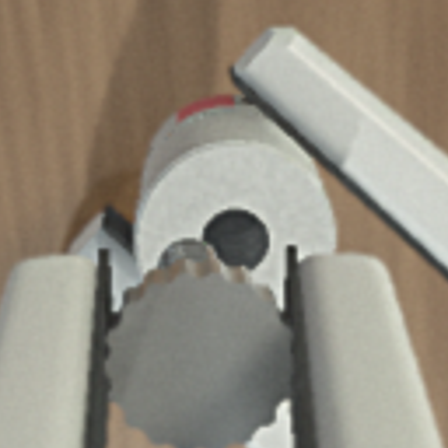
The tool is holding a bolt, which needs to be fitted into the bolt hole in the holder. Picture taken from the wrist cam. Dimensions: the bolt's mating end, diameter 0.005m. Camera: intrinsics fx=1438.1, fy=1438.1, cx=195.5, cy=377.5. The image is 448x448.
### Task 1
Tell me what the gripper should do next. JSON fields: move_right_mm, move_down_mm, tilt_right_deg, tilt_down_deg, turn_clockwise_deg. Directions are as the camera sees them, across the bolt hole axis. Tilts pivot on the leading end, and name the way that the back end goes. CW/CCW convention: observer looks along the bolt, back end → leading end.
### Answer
{"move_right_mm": 3.8, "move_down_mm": -0.1, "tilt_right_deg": -2, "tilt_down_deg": 0, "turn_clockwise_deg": 0}
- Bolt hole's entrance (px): [235, 242]
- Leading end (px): [188, 268]
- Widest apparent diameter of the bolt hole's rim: 69 px
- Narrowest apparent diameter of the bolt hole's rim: 67 px
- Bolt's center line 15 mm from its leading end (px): [195, 328]
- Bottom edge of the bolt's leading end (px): [188, 298]
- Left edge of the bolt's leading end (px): [156, 268]
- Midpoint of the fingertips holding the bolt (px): [198, 289]
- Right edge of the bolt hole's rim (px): [269, 241]
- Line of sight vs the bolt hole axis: 15°
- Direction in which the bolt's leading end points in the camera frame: [-0.04, -0.34, 0.94]
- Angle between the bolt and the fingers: 19°
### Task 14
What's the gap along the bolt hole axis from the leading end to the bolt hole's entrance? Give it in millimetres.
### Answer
Can't tell exactly from nearly end-on: roughly 4 to 17 mm. A side view would help.
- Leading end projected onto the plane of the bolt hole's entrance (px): [188, 242]
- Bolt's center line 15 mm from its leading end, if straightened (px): [187, 329]
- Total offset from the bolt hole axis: 3.8 mm
